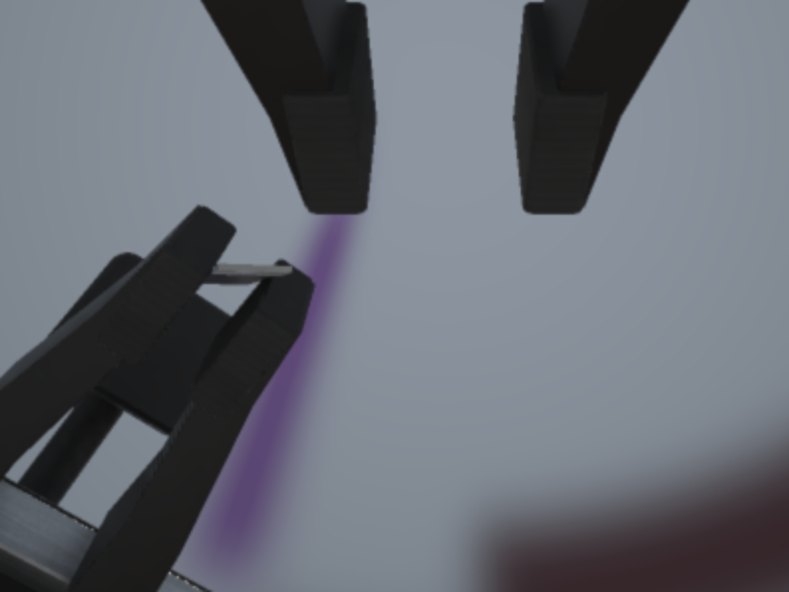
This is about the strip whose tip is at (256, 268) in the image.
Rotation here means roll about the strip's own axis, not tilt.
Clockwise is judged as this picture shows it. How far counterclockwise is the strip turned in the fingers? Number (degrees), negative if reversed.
31

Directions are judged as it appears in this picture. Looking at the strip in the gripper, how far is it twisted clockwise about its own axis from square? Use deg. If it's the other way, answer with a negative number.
-31
